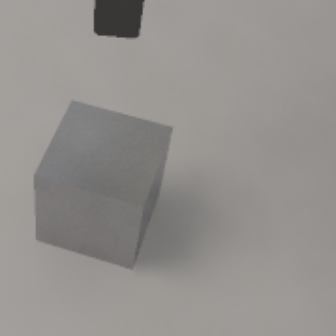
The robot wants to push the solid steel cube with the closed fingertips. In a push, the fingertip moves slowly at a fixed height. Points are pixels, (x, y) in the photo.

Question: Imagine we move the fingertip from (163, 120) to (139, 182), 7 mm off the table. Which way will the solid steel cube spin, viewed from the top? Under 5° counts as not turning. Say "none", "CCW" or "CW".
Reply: CW

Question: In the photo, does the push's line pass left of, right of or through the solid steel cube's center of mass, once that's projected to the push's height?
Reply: Right of it

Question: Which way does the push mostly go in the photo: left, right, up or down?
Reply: down
